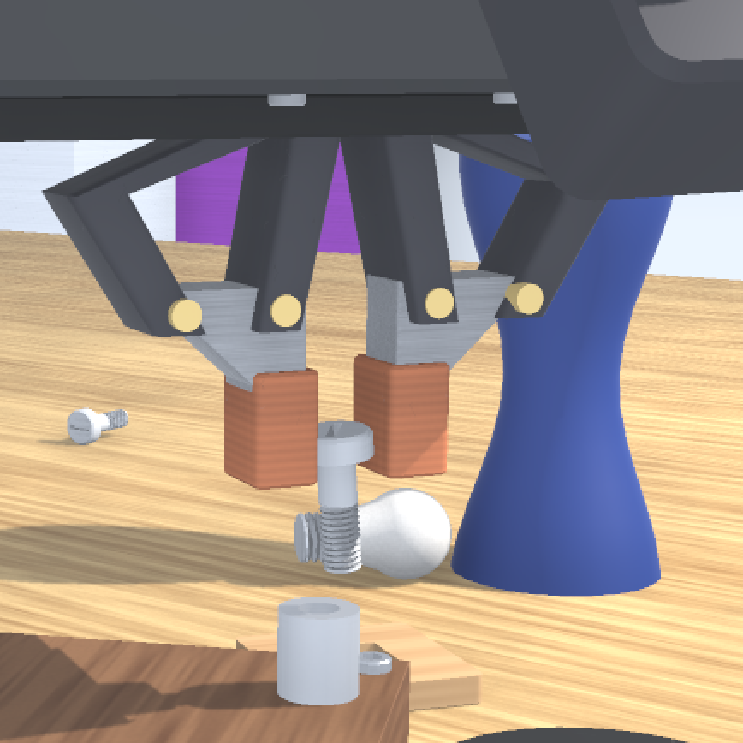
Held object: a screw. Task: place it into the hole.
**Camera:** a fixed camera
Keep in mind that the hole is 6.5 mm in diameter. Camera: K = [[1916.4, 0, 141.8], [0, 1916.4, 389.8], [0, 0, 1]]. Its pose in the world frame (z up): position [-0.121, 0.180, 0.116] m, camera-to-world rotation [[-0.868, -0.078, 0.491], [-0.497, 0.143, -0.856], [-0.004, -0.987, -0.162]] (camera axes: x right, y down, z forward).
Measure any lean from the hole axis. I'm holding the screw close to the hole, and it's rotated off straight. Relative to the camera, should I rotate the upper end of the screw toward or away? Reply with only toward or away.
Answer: away
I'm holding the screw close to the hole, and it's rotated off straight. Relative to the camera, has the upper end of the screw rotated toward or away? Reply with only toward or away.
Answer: toward
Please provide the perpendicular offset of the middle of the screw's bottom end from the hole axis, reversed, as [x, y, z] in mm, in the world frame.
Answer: [3.1, 1.6, 0.0]
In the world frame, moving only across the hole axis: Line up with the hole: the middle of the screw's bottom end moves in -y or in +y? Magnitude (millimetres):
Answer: +y, 1.6 mm
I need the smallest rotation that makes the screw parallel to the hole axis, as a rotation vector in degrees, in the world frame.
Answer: [6, -2, 0]
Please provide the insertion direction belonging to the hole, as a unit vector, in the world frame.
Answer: [0.00, 0.00, -1.00]
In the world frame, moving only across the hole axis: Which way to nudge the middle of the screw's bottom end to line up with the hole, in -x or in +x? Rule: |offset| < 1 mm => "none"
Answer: +x
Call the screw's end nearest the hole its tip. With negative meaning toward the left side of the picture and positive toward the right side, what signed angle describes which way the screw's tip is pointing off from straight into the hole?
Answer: +4°
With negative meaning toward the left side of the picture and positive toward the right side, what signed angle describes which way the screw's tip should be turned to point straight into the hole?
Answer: -4°
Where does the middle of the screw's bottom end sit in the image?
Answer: (342, 567)
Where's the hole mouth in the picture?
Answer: (318, 608)
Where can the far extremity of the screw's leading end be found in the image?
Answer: (342, 561)
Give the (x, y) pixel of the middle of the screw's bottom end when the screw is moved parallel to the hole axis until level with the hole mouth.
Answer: (341, 608)
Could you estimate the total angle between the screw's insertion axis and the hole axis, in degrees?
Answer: 6°
